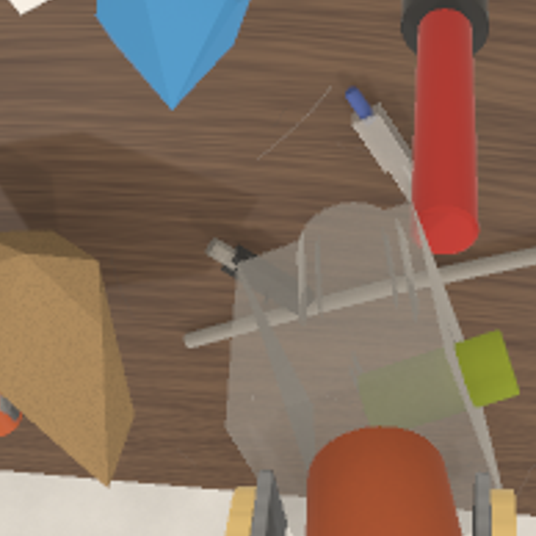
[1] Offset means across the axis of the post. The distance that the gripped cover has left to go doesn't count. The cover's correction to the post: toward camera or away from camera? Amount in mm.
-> Toward camera, 1.2 mm.

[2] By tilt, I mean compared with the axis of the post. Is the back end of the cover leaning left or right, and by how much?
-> Right, 7°

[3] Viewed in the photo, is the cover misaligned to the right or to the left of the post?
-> Left

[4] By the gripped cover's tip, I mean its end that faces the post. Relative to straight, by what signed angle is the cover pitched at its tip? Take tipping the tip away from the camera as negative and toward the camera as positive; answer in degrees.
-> -15°

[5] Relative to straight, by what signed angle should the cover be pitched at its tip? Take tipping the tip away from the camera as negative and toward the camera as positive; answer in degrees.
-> +15°
